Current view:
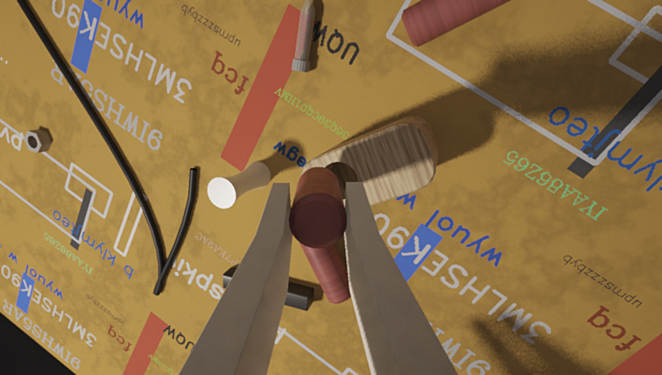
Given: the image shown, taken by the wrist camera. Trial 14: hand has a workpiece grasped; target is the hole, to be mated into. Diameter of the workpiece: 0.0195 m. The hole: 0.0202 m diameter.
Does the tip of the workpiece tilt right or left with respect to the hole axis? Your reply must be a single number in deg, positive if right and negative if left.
-19

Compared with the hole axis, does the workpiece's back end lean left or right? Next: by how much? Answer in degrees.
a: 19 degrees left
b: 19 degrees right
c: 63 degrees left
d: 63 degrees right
b

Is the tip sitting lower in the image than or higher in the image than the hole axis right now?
higher

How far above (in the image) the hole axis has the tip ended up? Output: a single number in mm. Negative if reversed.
1.4

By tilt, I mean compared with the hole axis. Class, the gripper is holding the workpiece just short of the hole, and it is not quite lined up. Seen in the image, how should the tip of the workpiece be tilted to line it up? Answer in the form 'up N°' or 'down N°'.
up 3°

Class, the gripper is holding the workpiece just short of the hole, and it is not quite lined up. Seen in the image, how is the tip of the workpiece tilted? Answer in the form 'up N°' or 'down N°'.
down 3°

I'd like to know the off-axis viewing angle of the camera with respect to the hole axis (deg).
22 degrees

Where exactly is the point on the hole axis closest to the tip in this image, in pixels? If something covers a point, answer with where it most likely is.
x=328, y=189

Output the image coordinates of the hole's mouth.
x=338, y=181

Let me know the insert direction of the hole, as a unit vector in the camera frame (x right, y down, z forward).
[0.30, -0.27, 0.92]

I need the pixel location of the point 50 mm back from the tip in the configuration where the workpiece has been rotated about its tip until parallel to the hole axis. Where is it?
x=270, y=224

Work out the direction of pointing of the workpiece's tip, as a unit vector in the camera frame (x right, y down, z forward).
[-0.03, -0.22, 0.97]

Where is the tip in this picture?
x=318, y=186

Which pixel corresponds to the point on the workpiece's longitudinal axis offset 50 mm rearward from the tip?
x=318, y=218

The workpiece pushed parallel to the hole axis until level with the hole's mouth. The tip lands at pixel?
x=329, y=177

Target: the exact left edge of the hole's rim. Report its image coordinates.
x=320, y=179
